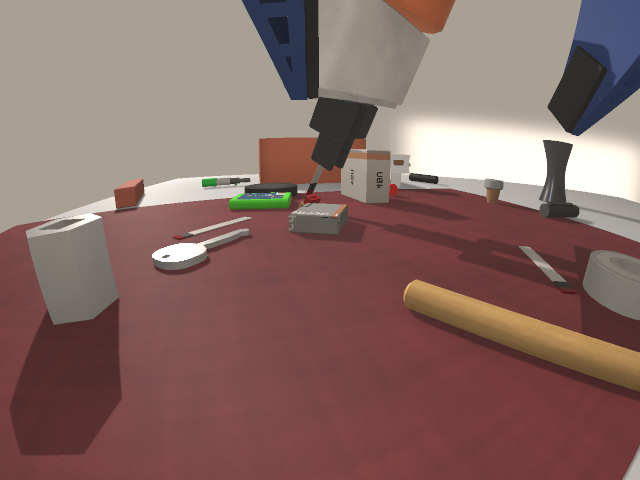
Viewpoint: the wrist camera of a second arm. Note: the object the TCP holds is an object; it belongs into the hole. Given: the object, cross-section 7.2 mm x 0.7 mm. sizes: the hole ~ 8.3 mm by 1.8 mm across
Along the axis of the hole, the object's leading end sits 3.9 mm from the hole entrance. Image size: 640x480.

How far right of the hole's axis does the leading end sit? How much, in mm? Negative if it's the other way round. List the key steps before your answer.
Leading end at [309, 194], hole at [313, 197]
Gap along the axis ≈ 3.9 mm
Pushed straight in, it lands at [307, 198]
Its miss has a component of 5.3 px left
Scale that way ≈ 1.29 px/mm
Offset = 5.3 / 1.29 = 4.1 mm
=> -4.1
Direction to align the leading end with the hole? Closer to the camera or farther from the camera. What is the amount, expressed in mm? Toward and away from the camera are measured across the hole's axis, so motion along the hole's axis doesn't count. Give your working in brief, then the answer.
Leading end at [309, 194], hole at [313, 197]
Gap along the axis ≈ 3.9 mm
Pushed straight in, it lands at [307, 198]
Its miss has a component of 3.9 px closer to the camera
Scale that way ≈ 0.54 px/mm
Offset = 3.9 / 0.54 = 7.2 mm
=> 7.2 mm farther
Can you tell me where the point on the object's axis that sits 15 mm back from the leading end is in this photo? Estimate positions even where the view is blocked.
[316, 177]
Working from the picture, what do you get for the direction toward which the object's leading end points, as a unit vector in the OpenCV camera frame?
[-0.38, 0.77, 0.51]
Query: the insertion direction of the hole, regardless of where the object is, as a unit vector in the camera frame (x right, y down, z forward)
[-0.37, 0.77, 0.52]
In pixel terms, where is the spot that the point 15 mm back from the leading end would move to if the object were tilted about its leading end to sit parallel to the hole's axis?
[316, 177]
